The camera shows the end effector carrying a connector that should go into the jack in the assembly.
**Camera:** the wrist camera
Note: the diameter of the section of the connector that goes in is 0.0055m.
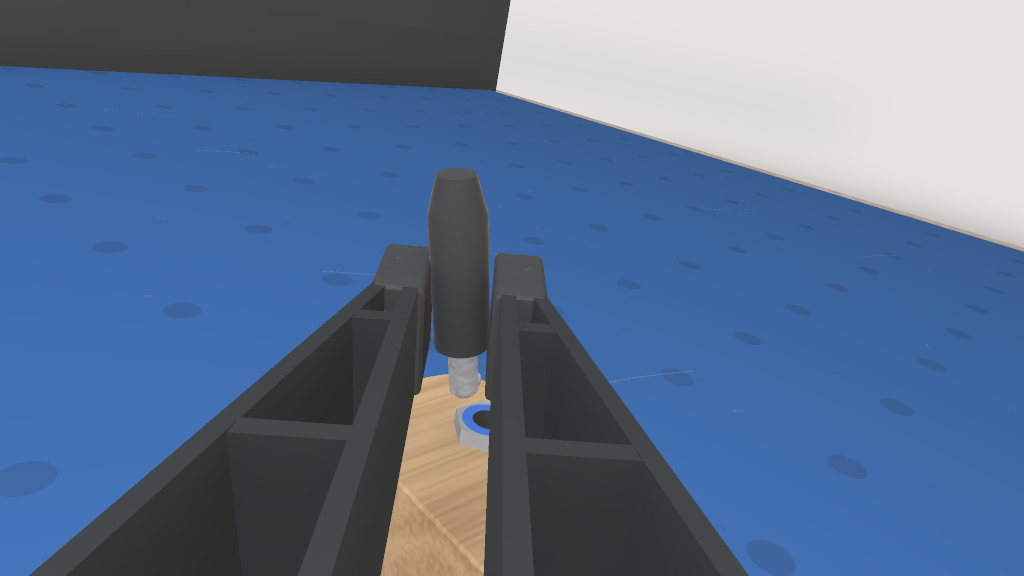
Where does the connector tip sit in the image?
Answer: [464, 392]
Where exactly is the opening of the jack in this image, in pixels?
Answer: [488, 419]
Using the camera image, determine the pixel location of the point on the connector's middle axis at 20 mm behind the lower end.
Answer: [460, 299]
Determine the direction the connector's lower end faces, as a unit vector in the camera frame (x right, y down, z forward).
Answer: [0.00, 0.89, 0.46]
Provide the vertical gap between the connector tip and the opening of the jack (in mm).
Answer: 2.2 mm
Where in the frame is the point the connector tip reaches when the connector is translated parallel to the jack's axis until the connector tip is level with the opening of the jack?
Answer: [462, 401]
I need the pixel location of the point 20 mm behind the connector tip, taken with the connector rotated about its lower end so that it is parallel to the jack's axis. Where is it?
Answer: [480, 297]
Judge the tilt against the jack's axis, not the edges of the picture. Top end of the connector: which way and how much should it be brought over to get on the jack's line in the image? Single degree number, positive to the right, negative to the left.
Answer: 10°
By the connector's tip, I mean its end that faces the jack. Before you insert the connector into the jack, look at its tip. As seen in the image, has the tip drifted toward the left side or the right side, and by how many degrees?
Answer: The right side, 10 degrees
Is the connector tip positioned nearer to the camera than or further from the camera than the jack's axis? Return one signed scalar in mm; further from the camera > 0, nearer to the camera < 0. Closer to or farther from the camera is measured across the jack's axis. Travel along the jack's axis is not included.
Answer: 4.4
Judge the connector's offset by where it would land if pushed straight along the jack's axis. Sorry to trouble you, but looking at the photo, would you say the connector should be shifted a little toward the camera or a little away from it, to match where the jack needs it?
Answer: toward
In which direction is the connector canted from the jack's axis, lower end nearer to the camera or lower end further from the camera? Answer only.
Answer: Further
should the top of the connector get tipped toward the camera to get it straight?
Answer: no
